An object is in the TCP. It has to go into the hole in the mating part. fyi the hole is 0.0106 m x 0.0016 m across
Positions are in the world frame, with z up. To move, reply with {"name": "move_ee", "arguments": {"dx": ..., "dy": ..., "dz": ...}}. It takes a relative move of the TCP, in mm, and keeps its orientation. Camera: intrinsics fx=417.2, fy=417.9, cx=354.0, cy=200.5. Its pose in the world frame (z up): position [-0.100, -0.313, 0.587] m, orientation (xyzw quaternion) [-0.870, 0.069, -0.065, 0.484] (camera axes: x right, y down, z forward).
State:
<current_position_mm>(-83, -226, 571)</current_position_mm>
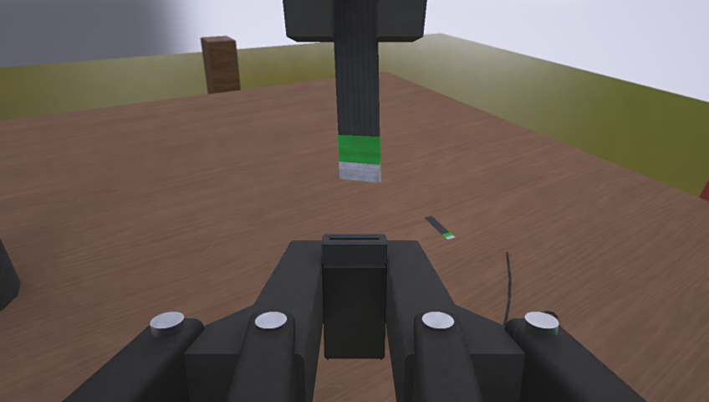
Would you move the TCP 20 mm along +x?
{"name": "move_ee", "arguments": {"dx": 20, "dy": 0, "dz": 0}}

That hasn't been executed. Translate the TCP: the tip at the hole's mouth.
{"name": "move_ee", "arguments": {"dx": -2, "dy": -9, "dz": -9}}
